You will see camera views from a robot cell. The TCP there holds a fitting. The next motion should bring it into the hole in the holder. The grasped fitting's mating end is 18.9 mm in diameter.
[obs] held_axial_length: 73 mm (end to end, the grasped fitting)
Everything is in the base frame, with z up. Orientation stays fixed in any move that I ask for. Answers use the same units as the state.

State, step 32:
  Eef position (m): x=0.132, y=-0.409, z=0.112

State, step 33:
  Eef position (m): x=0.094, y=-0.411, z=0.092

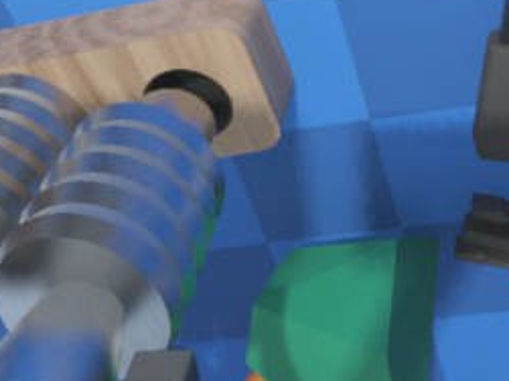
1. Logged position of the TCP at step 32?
x=0.132, y=-0.409, z=0.112
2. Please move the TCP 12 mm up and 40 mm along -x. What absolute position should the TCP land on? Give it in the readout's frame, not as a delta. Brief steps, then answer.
Now at x=0.094, y=-0.411, z=0.092
Move by x=-0.040, y=0.000, z=0.012
x: 0.094 - 0.040 = 0.054
y: -0.411 + 0.000 = -0.411
z: 0.092 + 0.012 = 0.104
So: x=0.054, y=-0.411, z=0.104
